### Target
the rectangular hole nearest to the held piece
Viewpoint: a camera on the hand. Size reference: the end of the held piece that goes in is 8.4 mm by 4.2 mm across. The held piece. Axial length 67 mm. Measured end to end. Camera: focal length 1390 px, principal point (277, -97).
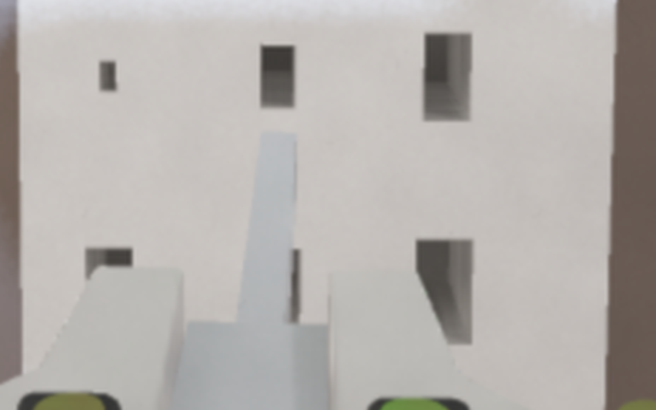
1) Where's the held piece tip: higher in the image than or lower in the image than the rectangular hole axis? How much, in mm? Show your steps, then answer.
Tip at (278, 165), rectangular hole at (277, 76)
Gap along the axis ≈ 26.6 mm
Pushed straight in, it lands at (276, 110)
Its miss has a component of 33.8 px down in the image
Scale that way ≈ 7.21 px/mm
Offset = 33.8 / 7.21 = 4.7 mm
=> Lower, 4.7 mm
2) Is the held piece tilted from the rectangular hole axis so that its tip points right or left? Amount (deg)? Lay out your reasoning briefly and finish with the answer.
Tip at (278, 165)
50 mm back along its center line: (256, 403)
If it were straight, that would be at (285, 339)
The difference has a component of 28.7 px left
At about 12.23 px/mm, that's 28.7 / 12.23 = 2.3 mm
Its back end leans asin(2.3 / 50) = 3° that way, so its tip points right
=> Right, 3 degrees
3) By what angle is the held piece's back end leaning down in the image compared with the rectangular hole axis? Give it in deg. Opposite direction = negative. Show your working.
Tip at (278, 165)
50 mm back along its center line: (256, 403)
If it were straight, that would be at (285, 339)
The difference has a component of 66.1 px down in the image
At about 11.78 px/mm, that's 66.1 / 11.78 = 5.6 mm
Its back end leans asin(5.6 / 50) = 6° that way, so its tip points up in the image
=> 6
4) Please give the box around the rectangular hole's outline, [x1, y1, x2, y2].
[260, 44, 295, 108]
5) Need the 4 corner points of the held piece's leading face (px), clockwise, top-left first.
(261, 131), (296, 132), (296, 199), (261, 198)
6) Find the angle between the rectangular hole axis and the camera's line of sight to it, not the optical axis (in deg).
13 degrees
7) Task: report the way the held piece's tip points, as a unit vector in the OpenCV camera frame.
[0.04, -0.21, 0.98]
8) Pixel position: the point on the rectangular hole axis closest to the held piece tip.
(280, 126)
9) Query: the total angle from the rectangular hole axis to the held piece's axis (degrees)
7 degrees
